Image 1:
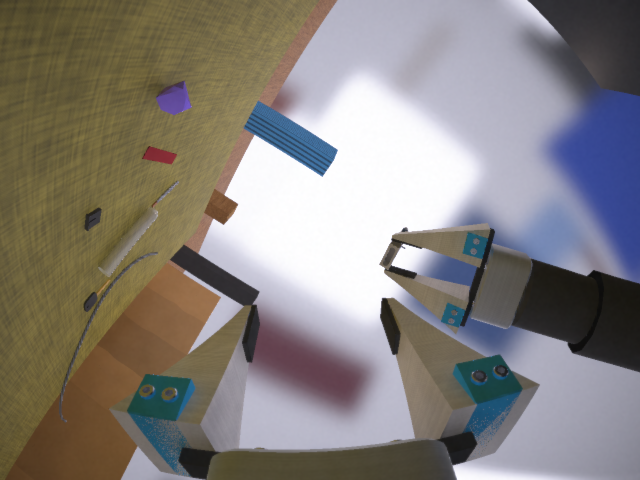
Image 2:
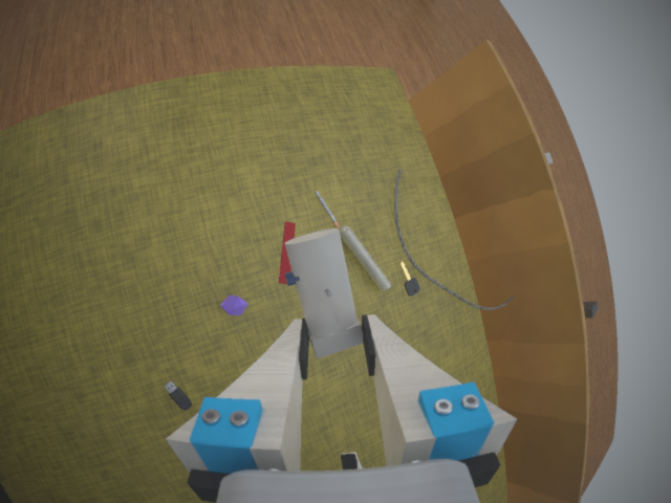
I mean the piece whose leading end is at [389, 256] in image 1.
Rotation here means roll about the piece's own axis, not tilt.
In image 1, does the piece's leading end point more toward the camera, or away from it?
toward
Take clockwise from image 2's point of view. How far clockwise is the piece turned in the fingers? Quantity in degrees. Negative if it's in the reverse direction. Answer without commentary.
-15
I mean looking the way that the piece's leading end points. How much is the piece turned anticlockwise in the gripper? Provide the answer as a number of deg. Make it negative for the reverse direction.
15
